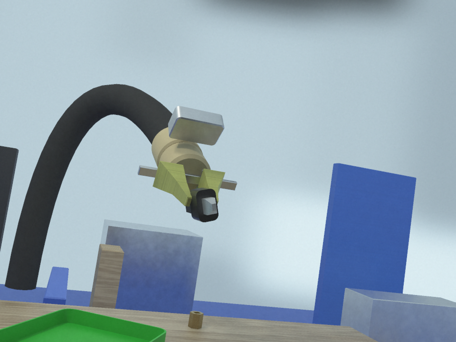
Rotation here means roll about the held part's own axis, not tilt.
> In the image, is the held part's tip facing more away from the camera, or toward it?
Toward
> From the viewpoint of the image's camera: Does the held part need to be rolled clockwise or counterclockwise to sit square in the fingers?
Clockwise
